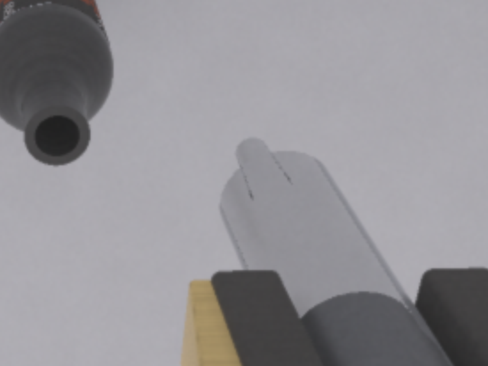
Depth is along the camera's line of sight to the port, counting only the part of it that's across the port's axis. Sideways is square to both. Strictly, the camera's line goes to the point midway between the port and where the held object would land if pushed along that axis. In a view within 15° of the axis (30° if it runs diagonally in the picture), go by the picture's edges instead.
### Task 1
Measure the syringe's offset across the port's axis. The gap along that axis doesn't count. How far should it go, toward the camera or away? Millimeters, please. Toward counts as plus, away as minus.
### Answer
+11.6 mm
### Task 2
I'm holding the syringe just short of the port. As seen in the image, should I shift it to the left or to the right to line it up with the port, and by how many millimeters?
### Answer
To the left, 25.9 mm
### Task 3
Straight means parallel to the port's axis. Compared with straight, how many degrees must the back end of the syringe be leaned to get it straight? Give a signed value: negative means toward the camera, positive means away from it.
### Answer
-3°
